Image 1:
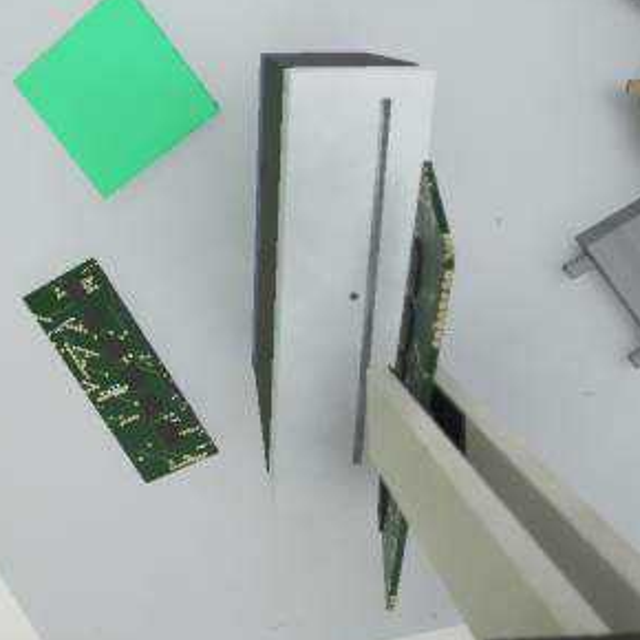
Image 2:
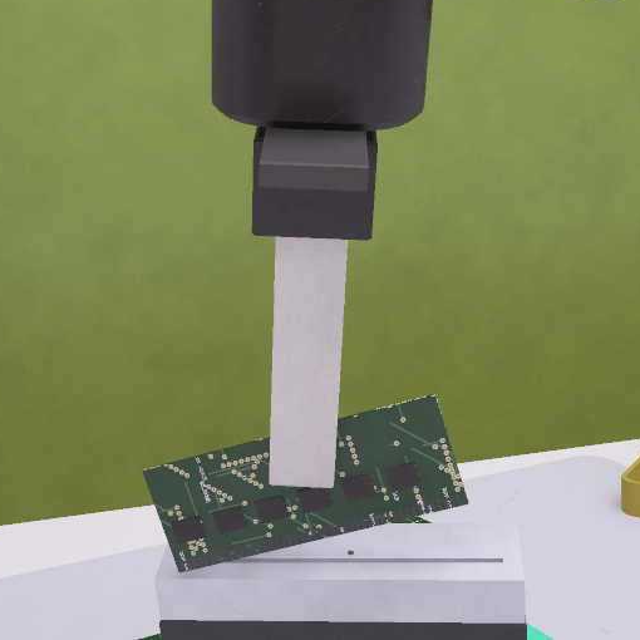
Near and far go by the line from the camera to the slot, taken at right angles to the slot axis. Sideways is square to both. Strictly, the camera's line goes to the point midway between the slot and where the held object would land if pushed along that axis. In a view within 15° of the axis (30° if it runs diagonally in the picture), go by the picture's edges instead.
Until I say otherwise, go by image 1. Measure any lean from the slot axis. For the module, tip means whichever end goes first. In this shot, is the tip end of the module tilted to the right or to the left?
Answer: It's tilted to the right.

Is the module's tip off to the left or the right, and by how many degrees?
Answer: The right, 14.0°

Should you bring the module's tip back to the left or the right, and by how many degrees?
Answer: The left, 14.0°

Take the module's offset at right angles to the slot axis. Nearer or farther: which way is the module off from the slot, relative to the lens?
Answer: Farther

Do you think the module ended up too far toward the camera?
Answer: No

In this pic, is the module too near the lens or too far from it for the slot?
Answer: Too far

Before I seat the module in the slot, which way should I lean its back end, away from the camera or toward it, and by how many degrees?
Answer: Toward the camera, by 8.1 degrees.

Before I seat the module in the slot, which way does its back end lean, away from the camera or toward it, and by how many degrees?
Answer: Away from the camera, by 8.1 degrees.
